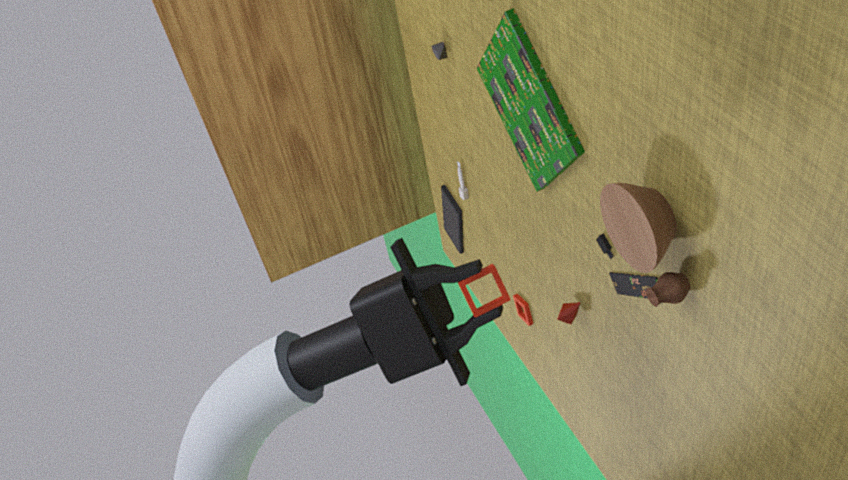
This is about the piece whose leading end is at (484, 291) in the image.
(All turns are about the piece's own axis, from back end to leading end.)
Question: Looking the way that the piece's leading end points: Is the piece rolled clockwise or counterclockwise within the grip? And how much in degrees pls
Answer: 0 deg

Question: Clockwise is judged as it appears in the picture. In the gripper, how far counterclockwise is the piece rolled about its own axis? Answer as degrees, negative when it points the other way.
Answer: 0

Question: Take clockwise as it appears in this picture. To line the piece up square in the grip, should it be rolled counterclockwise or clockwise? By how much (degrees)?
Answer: 0 deg
